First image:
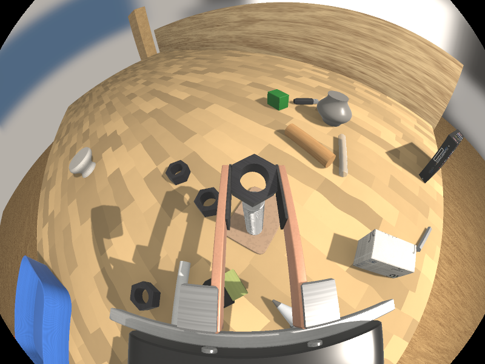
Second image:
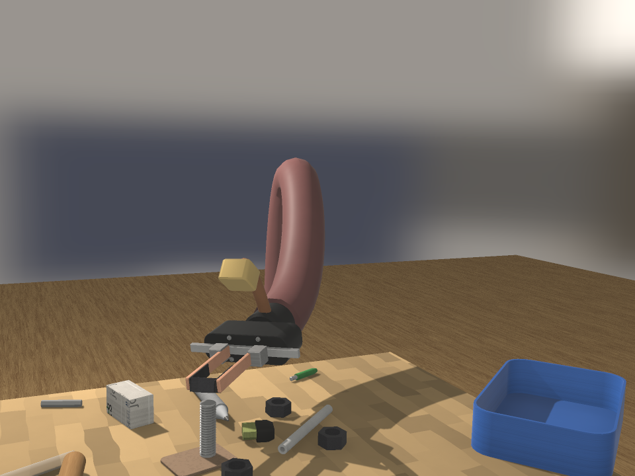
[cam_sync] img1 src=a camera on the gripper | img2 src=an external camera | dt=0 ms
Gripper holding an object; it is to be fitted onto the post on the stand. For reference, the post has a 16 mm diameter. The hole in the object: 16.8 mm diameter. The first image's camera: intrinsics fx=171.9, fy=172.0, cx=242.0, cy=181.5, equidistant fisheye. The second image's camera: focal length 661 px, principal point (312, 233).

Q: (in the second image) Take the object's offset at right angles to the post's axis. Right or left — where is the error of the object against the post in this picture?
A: Left
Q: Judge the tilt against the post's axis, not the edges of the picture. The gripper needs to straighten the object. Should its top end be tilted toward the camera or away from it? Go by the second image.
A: toward
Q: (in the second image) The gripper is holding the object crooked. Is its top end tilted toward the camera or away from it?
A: away
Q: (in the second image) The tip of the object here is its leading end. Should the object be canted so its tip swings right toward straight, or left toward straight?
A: Right
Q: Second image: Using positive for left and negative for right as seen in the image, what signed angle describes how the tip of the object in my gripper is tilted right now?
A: 5°
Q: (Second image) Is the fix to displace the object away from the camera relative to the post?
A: Yes
